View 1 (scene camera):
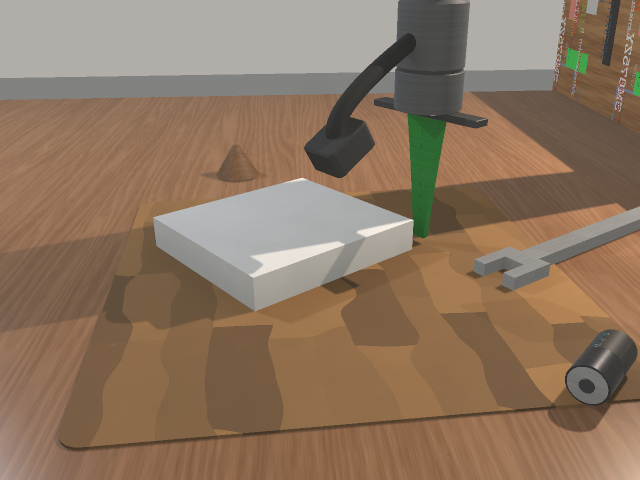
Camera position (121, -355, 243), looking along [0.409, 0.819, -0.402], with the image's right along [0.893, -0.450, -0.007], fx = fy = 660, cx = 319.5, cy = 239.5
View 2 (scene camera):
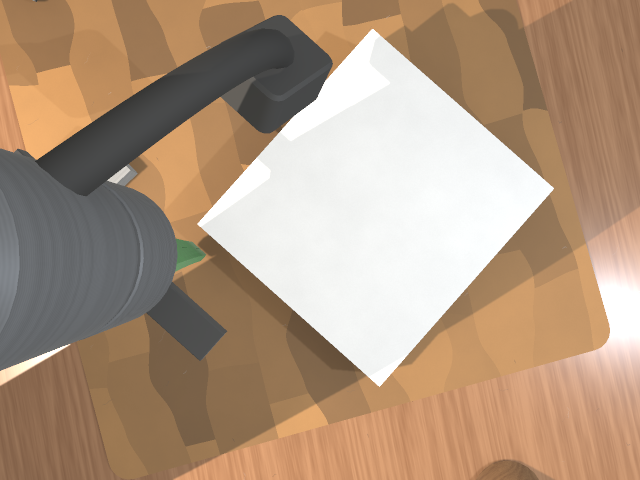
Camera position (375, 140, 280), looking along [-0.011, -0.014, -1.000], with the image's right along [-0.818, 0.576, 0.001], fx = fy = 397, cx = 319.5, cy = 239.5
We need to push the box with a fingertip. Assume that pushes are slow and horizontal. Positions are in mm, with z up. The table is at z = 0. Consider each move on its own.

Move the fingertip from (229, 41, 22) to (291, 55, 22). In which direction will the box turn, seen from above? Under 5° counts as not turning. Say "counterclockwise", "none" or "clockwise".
counterclockwise

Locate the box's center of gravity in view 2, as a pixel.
(373, 208)

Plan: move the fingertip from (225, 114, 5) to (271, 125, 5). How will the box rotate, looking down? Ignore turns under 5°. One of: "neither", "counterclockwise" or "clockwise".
neither

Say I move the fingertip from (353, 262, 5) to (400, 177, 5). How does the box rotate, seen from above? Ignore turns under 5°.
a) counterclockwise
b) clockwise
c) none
b

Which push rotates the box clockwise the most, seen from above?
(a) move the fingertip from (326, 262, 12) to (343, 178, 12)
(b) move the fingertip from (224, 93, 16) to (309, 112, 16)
(a)

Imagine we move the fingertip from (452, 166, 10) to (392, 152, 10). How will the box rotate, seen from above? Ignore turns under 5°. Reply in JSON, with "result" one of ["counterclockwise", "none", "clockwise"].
{"result": "none"}

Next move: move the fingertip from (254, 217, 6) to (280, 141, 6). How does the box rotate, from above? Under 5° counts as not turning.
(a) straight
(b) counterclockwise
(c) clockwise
b

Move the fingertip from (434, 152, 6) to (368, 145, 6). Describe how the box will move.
It slides along with almost no turn.

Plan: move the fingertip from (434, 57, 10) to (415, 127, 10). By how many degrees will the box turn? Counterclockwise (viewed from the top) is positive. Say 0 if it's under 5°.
19

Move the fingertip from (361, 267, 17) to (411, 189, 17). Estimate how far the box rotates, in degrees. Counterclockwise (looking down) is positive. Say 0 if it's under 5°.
-22

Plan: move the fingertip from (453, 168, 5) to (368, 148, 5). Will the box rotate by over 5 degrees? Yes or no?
No
